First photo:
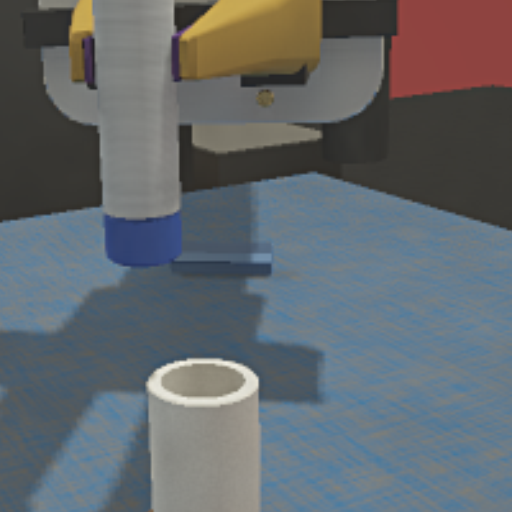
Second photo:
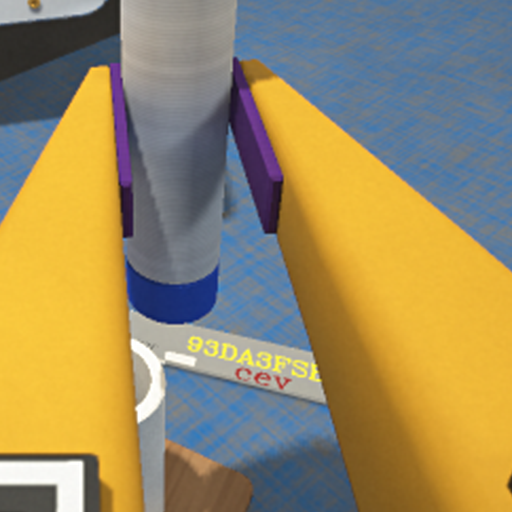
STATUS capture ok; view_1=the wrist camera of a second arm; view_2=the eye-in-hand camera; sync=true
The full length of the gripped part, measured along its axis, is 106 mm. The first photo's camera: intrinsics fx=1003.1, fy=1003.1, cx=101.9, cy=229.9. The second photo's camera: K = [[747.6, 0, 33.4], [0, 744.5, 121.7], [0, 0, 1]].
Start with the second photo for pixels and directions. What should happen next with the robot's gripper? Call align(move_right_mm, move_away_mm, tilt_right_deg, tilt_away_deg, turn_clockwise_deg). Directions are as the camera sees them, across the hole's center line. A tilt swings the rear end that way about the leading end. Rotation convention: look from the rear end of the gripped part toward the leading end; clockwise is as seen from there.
align(-12.4, 2.2, 0, 0, 0)
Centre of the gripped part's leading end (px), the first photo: (144, 257)
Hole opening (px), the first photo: (202, 380)
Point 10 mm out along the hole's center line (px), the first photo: (201, 336)
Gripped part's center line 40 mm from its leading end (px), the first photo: (135, 66)
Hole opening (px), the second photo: (107, 377)
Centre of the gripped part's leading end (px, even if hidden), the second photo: (171, 294)
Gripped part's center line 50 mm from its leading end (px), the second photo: (176, 49)
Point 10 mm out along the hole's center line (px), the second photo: (106, 344)
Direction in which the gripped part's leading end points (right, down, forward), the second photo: [0.08, 0.84, 0.53]
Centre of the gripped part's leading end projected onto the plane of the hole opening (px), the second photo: (169, 388)
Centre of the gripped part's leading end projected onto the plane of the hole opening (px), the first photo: (149, 371)
